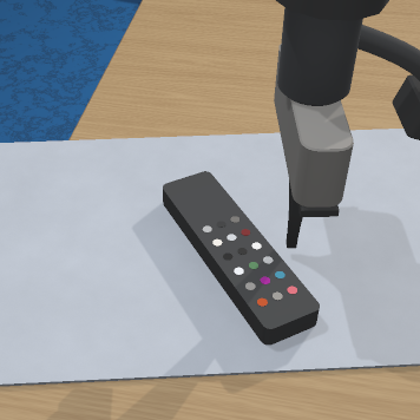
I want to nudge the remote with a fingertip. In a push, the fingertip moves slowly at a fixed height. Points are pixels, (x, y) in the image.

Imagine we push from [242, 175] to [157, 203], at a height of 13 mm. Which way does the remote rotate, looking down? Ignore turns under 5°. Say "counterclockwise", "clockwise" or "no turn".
counterclockwise
